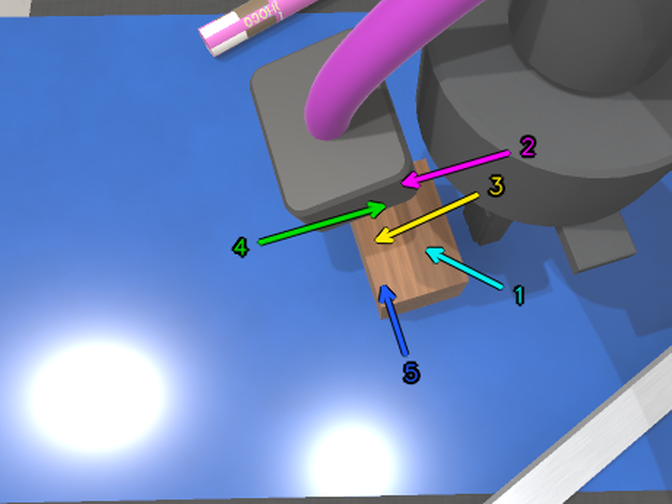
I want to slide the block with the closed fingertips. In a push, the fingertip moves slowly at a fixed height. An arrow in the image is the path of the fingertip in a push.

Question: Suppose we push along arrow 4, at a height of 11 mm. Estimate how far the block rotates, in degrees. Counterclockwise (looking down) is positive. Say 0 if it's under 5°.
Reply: -28

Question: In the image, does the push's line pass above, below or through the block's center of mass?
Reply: Above it

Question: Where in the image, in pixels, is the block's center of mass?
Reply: (402, 241)

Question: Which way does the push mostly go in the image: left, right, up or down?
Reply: right

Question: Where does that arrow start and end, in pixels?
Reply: From (260, 242) to (382, 206)
